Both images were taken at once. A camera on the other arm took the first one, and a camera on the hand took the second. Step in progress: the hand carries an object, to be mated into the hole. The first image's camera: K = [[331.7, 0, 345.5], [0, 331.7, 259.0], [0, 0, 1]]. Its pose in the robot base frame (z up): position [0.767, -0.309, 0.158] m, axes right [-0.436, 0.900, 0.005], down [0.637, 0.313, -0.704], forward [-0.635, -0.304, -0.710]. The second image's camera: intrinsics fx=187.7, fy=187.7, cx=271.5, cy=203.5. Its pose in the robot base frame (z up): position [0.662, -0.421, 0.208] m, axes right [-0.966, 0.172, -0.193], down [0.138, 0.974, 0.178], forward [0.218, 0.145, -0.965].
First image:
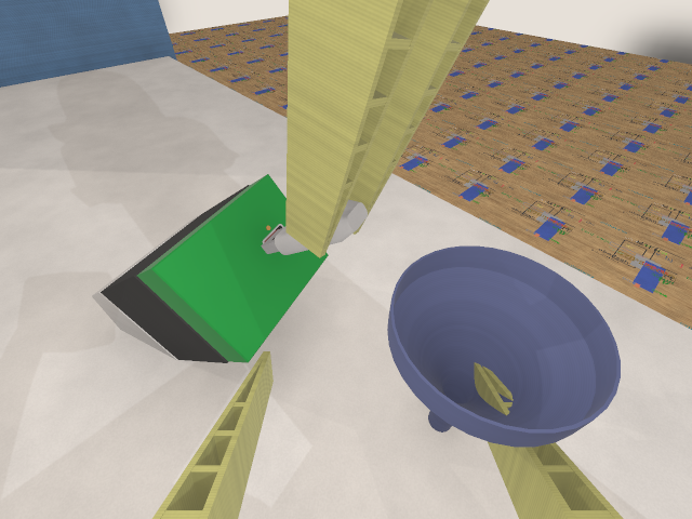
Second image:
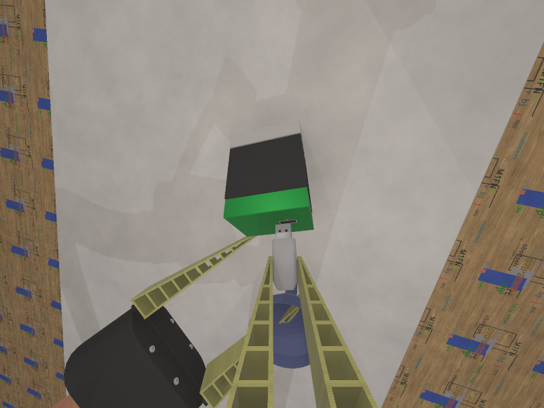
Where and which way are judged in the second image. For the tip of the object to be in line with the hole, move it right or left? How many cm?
0.4 cm right
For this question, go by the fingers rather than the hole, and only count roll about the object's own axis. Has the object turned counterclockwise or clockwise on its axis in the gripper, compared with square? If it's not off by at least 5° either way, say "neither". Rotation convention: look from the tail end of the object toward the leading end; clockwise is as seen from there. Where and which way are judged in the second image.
Counterclockwise
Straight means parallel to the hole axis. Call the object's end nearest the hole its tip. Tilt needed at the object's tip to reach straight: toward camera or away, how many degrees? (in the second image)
Away, 2°
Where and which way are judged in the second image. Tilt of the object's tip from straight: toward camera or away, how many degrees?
Toward, 2°
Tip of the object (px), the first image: (272, 241)
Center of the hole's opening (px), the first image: (275, 237)
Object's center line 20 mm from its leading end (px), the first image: (303, 232)
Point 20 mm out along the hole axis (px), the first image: (305, 226)
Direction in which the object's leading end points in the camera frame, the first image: [-0.73, 0.14, 0.67]
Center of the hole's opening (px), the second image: (288, 221)
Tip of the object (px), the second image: (283, 224)
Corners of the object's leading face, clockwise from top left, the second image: (275, 224), (290, 223), (291, 225), (276, 226)
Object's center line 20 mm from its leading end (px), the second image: (284, 250)
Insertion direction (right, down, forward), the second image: [-0.02, -0.88, 0.47]
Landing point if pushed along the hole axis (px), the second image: (283, 222)
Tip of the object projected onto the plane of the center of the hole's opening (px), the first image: (269, 242)
